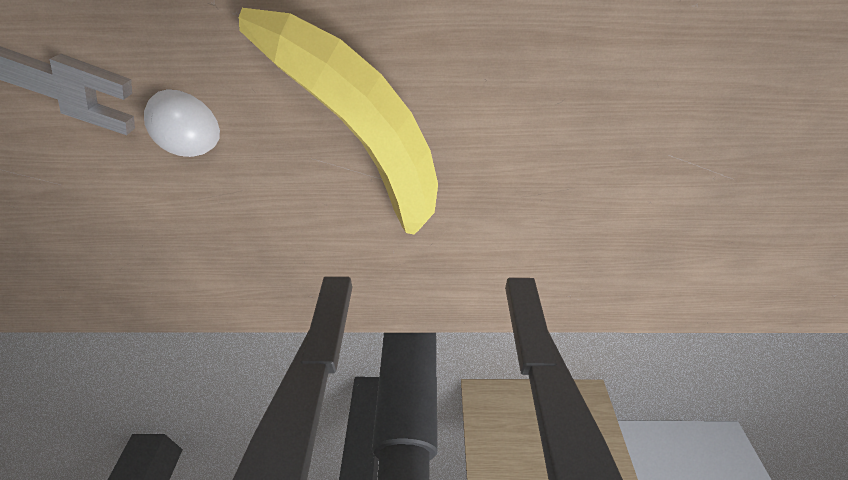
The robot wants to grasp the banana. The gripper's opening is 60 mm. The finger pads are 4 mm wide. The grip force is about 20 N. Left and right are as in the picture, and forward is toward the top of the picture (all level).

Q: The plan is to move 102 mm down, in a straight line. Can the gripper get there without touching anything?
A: No

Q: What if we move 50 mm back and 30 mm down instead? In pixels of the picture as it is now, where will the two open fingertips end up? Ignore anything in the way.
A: [371, 302] and [484, 303]

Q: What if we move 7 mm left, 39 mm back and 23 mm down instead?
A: [354, 298] and [474, 299]
